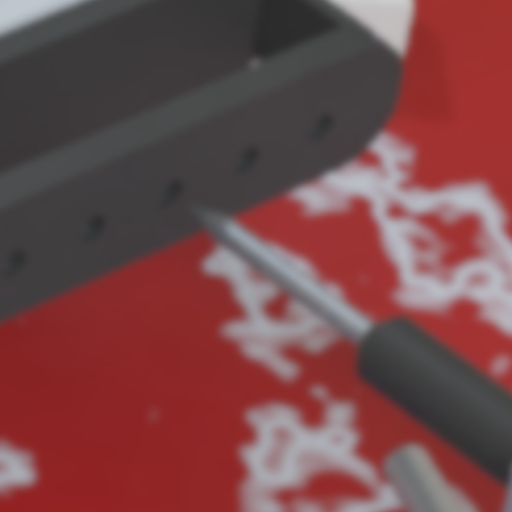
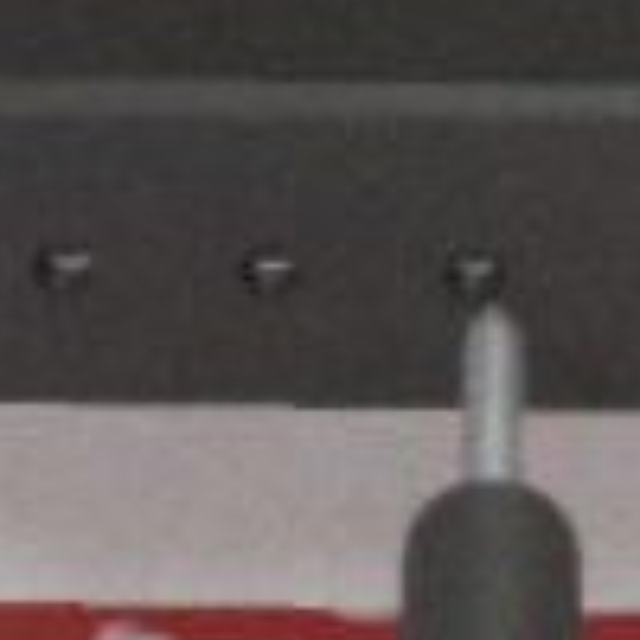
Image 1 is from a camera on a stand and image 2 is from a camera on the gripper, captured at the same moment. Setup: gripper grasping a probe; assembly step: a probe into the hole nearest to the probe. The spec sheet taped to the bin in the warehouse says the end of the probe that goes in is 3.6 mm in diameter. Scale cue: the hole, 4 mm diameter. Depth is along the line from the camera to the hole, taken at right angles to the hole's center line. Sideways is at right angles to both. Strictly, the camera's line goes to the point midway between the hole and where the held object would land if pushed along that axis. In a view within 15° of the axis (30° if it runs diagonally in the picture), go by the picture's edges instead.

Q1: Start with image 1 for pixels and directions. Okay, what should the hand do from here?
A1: Shift the probe 1.3 mm to the near side. Then push it straight in.
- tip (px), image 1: (192, 207)
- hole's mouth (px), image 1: (170, 194)
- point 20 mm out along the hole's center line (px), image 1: (276, 277)
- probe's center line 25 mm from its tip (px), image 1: (327, 306)
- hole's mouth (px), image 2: (475, 276)
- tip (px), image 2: (493, 305)
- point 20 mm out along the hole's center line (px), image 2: (471, 417)
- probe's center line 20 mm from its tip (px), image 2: (492, 440)
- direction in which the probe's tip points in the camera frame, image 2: [0.02, -0.50, 0.86]
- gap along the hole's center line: 3.0 mm
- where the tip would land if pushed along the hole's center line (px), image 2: (494, 285)
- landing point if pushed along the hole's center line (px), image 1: (176, 195)
